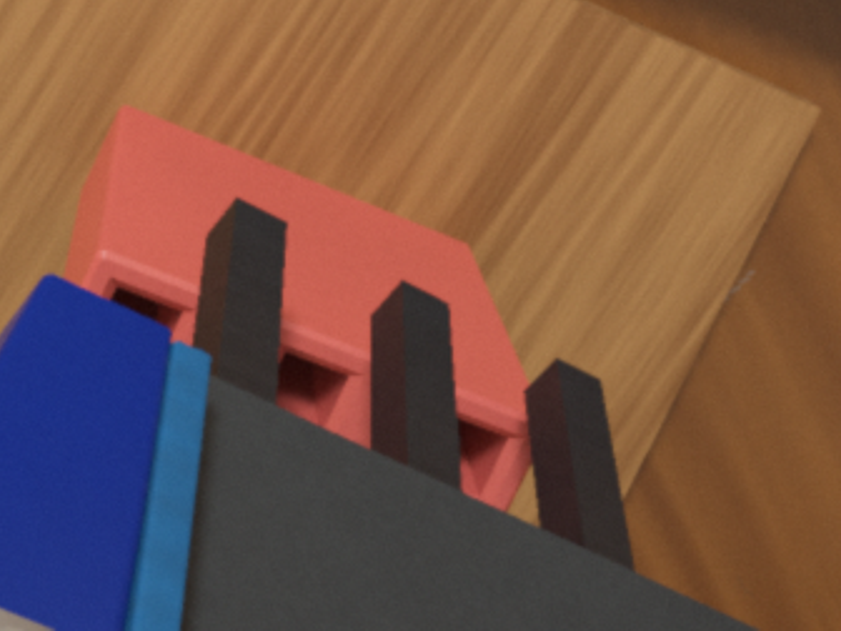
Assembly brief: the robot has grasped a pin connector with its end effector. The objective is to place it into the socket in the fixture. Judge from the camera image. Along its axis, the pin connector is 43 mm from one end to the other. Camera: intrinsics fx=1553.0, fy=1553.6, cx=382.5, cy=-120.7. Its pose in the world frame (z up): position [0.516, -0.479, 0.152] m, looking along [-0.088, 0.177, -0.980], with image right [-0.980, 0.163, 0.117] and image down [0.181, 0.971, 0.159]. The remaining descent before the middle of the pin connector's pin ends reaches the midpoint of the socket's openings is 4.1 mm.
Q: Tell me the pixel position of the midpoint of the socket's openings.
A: [303, 399]

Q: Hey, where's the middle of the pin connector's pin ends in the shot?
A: [409, 309]

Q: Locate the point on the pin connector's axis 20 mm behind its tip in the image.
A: [420, 587]

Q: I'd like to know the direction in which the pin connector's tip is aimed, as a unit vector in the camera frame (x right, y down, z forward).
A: [-0.01, -0.47, 0.88]

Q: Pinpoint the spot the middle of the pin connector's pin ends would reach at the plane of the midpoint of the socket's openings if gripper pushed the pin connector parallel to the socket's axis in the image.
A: [401, 282]

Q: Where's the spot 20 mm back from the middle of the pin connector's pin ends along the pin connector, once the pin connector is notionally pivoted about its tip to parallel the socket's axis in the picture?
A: [463, 480]

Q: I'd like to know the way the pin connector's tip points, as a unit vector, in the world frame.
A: [-0.15, -0.30, -0.94]

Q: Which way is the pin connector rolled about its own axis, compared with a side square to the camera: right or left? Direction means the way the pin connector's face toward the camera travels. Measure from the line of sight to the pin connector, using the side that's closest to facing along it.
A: right

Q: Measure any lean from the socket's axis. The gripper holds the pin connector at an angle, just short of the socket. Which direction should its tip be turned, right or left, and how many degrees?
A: Left, 9 degrees

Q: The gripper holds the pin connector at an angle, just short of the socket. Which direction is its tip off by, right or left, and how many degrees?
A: Right, 9 degrees

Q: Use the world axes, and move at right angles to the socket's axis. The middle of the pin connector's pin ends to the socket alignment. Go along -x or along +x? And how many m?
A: +x, 0.008 m

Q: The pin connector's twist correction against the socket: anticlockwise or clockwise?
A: The twist correction is anticlockwise.

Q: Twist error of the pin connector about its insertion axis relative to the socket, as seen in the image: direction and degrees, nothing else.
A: clockwise 7°

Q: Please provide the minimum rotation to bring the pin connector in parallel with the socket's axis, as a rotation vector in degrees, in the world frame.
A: [18, -9, 0]

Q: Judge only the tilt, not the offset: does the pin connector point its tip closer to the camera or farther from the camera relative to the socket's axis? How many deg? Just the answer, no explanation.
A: closer, 18 degrees

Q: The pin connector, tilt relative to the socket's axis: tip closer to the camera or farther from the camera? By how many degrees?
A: closer, 18 degrees

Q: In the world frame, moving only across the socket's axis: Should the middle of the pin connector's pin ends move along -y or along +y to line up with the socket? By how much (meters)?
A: +y, 0.007 m

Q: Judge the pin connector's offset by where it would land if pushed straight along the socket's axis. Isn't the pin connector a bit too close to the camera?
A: Yes

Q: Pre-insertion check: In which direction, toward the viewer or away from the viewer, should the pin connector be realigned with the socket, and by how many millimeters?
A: Away from the viewer, 6 mm
